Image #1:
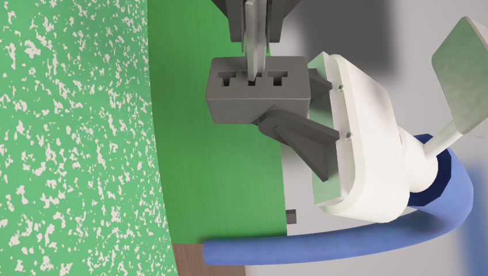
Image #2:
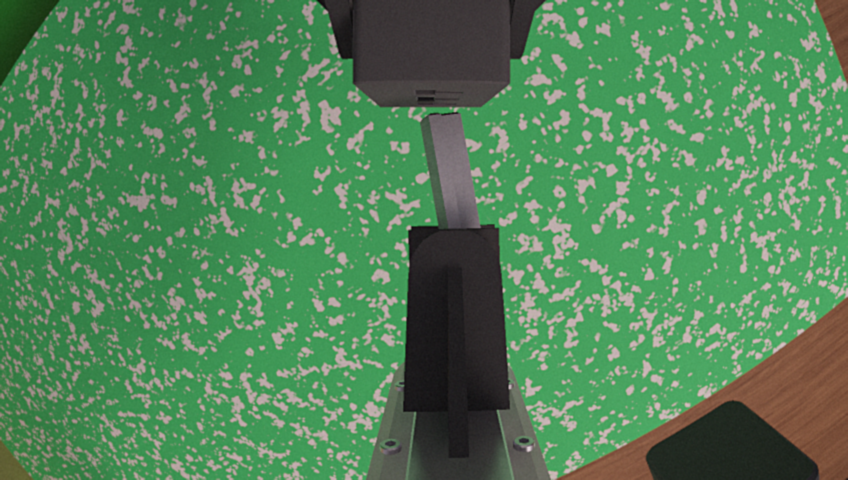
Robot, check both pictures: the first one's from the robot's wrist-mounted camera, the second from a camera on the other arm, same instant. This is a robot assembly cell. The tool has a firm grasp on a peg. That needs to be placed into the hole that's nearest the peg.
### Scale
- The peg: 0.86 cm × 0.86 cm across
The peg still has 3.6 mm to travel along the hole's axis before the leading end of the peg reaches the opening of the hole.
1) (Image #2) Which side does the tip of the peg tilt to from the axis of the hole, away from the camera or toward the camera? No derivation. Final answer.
away

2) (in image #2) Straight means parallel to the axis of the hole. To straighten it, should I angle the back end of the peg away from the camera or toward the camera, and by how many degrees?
Away from the camera, 4 degrees

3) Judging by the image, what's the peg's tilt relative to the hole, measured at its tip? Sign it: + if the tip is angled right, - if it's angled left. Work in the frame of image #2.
-10°

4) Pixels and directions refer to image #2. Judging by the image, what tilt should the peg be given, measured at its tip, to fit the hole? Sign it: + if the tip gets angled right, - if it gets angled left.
10°

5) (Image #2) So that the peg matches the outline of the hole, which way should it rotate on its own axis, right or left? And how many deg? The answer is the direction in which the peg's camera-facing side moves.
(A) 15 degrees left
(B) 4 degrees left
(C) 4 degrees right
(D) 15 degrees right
A

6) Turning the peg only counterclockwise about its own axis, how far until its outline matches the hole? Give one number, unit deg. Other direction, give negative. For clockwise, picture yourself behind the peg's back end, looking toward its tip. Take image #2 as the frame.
15

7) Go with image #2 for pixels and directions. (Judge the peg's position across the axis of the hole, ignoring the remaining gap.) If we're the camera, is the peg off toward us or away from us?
toward us

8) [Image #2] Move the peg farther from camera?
Yes

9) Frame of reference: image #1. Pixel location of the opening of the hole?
(251, 78)

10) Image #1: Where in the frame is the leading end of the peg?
(253, 74)

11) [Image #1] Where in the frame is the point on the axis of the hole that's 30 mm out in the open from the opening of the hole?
(246, 29)

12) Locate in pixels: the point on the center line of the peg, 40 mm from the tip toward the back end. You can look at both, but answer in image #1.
(253, 14)

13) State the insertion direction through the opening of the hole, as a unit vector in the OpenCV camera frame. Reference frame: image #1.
[0.08, 0.48, 0.87]

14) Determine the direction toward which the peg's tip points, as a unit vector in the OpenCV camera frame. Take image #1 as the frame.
[0.02, 0.31, 0.95]

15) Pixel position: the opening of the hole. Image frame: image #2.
(437, 99)

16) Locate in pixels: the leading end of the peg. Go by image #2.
(441, 114)

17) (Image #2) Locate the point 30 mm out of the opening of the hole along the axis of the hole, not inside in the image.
(437, 224)

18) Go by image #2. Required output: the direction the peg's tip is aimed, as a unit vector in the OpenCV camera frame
[-0.17, -0.98, -0.13]

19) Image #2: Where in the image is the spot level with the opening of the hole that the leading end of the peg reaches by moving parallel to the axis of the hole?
(441, 98)

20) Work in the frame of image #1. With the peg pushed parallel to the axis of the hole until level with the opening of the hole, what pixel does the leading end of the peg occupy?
(254, 79)

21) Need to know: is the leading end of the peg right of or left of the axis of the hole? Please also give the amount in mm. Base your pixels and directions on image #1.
right, 1 mm
